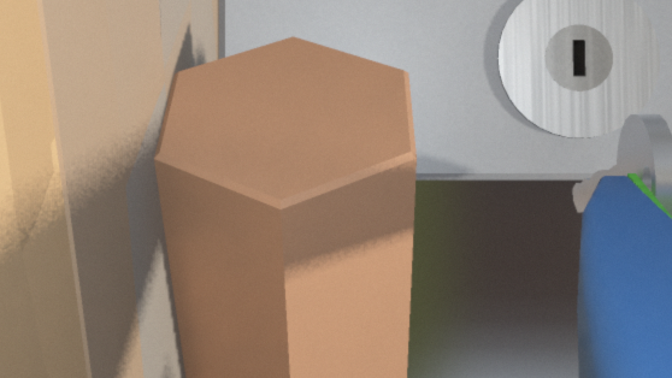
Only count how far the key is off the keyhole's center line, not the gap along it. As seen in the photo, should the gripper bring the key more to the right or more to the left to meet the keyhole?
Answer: It should bring it more to the right.
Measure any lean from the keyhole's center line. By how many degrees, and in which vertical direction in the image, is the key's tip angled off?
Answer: 4° down
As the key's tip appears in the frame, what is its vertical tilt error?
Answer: Tip tilted down
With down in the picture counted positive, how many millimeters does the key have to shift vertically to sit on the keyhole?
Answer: -25.3 mm
